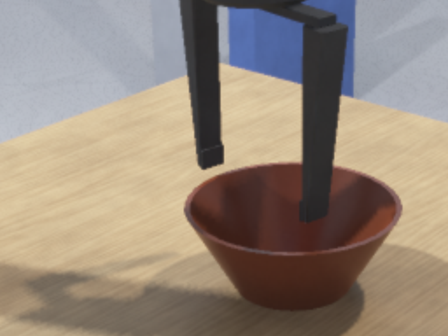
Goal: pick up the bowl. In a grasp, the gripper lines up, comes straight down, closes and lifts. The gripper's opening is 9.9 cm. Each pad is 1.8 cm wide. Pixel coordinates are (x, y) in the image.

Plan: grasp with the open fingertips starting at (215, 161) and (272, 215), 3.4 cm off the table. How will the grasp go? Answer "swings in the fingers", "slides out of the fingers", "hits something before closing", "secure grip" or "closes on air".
swings in the fingers
